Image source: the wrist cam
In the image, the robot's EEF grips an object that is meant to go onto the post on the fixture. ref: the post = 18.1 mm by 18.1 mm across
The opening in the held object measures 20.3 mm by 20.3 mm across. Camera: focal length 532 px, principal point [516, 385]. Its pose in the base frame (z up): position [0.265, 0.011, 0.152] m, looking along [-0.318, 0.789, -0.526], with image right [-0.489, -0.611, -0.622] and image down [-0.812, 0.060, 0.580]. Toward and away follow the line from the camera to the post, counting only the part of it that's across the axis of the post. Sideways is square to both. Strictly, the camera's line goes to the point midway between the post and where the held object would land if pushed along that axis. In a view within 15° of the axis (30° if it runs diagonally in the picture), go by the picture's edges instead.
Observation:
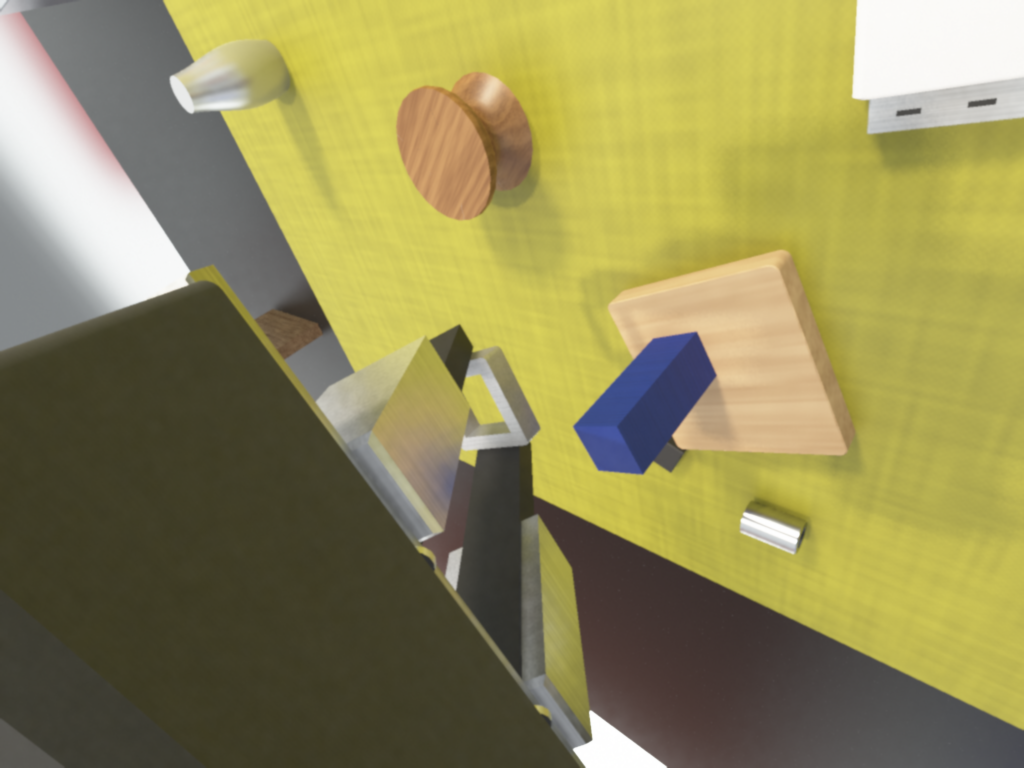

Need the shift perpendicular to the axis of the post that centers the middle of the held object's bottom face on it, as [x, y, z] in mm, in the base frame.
[-29.2, -26.8, 0.0]
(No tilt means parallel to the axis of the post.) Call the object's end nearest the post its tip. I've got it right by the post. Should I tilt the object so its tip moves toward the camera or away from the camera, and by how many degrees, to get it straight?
Tip toward the camera, 11°
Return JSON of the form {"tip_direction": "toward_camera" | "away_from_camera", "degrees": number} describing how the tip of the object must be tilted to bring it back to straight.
{"tip_direction": "toward_camera", "degrees": 11}
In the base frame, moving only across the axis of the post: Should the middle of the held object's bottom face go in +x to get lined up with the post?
no
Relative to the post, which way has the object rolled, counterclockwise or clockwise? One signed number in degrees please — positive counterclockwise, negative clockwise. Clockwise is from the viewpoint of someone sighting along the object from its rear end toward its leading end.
-1
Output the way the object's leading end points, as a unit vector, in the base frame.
[-0.08, 0.18, -0.98]
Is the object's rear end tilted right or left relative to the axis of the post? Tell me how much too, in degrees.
1 degree right
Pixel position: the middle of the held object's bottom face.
[487, 394]
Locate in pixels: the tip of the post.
[606, 450]
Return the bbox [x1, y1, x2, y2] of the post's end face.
[572, 426, 643, 474]
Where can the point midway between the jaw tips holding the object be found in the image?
[476, 396]
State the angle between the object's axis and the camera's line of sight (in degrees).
50
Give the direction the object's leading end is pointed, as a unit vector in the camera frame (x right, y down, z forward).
[0.54, -0.50, 0.68]
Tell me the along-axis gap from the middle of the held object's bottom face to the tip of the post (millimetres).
10
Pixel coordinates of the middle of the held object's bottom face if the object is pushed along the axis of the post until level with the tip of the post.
[506, 377]
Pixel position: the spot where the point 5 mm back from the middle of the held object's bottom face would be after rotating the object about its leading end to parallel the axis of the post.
[476, 404]
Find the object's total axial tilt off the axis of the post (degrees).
11
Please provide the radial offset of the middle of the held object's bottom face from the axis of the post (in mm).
40
